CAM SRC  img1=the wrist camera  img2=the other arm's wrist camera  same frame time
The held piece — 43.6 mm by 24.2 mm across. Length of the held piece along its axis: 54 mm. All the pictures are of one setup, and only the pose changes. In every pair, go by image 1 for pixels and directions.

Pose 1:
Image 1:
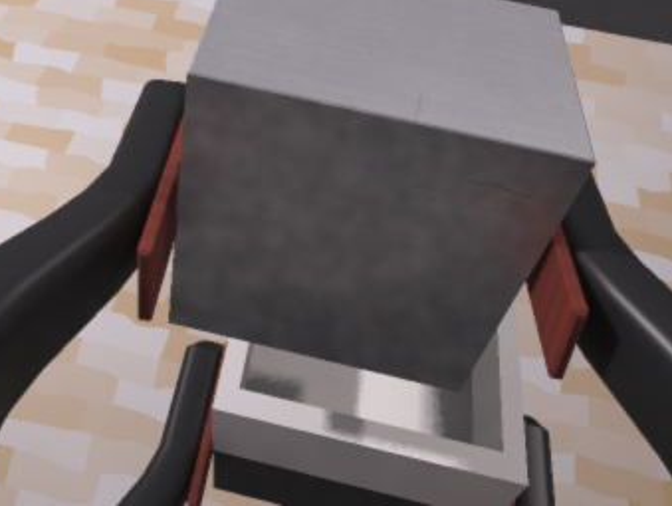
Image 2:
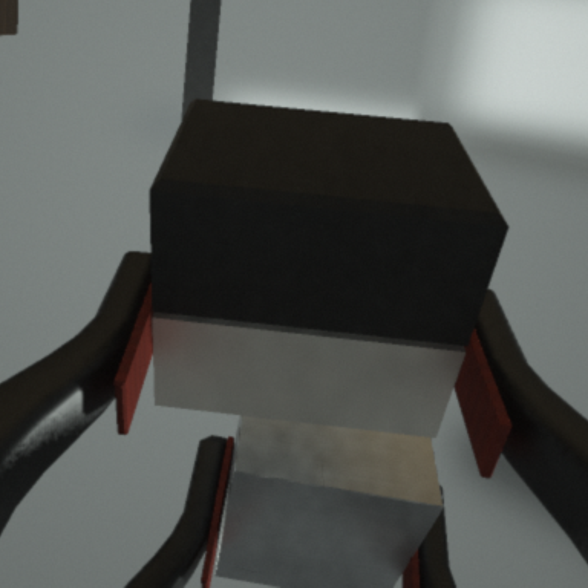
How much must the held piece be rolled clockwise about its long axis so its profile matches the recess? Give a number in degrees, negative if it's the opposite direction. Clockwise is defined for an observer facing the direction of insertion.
1
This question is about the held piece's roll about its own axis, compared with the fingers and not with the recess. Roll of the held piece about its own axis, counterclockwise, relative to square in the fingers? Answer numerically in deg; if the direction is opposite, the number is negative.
-3
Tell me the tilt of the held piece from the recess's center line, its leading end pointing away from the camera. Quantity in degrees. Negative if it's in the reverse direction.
-5
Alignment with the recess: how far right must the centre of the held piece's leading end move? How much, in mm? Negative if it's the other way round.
11
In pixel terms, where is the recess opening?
(375, 338)
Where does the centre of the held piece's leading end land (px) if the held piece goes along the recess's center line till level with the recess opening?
(310, 334)
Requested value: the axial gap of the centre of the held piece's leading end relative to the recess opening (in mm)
22

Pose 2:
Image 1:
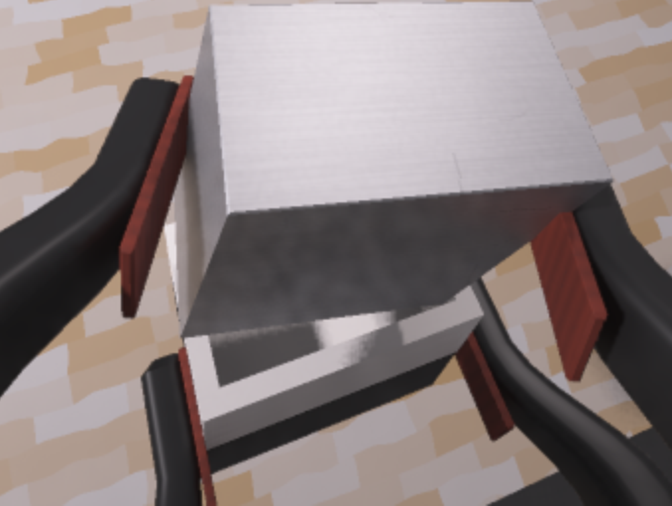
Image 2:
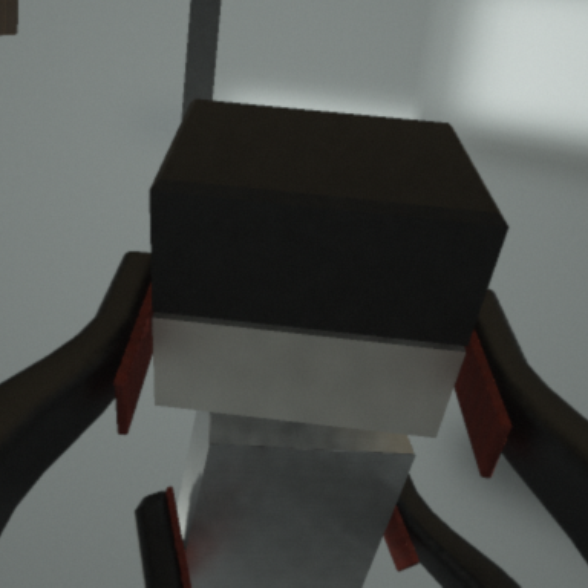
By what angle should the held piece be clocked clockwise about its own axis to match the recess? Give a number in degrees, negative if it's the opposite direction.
-9
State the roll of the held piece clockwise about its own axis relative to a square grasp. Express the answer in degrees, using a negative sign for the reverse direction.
-16
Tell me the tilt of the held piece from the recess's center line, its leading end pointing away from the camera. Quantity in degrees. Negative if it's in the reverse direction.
2
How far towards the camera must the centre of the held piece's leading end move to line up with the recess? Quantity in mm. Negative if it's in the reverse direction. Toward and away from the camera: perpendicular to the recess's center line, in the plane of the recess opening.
-2
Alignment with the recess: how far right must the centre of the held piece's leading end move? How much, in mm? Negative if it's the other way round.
3
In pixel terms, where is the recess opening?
(319, 268)
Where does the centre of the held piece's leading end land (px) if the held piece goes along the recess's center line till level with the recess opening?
(299, 274)
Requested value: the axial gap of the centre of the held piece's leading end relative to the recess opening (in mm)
15

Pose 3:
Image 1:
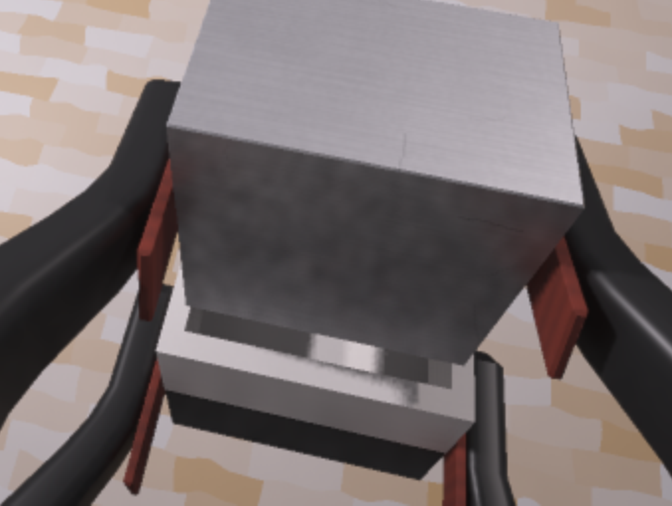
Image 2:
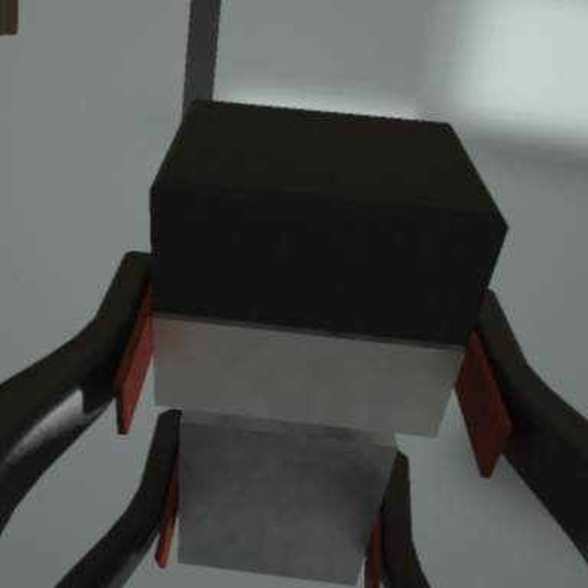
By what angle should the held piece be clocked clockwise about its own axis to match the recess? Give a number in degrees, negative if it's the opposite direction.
0
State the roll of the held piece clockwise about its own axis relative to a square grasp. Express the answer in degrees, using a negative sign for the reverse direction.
4
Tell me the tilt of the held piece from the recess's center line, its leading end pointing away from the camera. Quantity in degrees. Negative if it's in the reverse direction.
0
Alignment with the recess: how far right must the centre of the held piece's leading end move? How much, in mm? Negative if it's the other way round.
0
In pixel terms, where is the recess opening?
(326, 279)
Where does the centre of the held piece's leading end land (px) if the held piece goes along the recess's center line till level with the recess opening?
(326, 279)
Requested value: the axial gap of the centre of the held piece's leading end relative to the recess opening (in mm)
10
